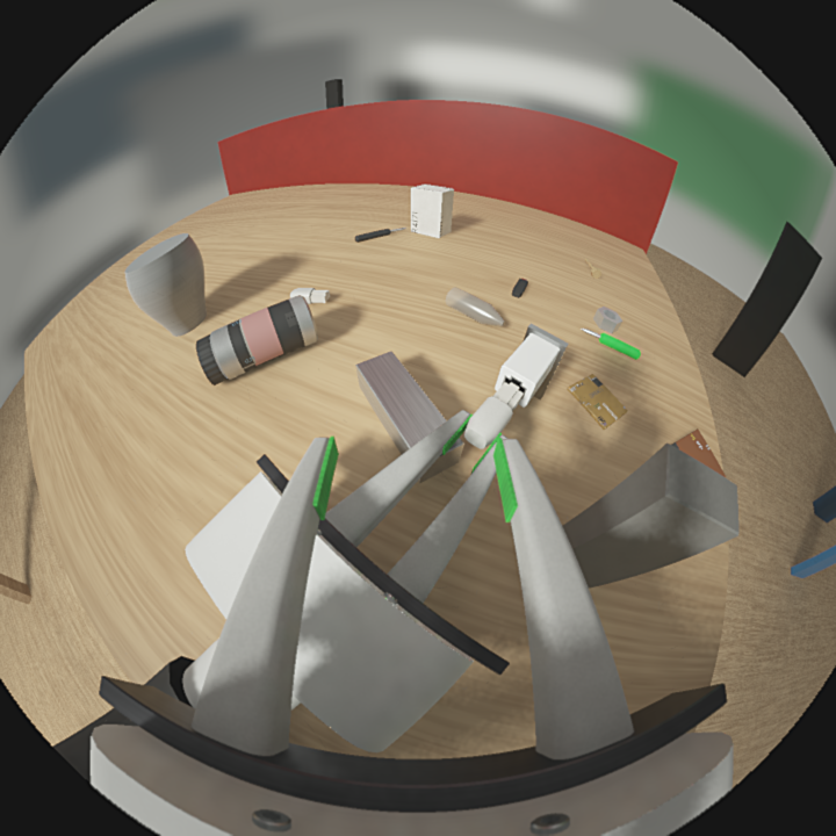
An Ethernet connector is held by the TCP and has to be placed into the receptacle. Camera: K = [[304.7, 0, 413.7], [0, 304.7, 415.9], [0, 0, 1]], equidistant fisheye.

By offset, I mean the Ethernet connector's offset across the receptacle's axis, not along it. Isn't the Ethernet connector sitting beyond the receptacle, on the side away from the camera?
No
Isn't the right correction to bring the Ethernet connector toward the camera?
No
